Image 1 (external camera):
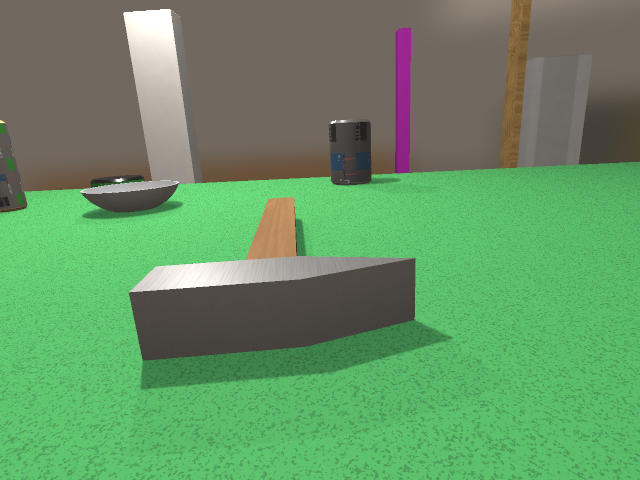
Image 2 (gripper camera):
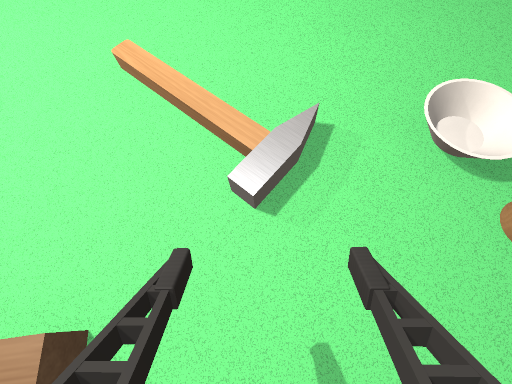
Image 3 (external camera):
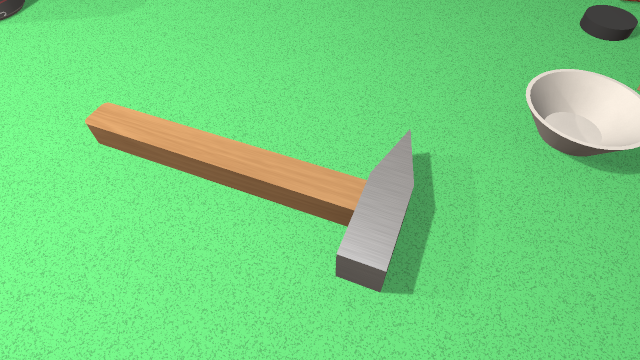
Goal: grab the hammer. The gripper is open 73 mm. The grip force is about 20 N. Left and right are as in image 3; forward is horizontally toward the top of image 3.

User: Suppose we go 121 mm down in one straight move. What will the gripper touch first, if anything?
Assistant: The table
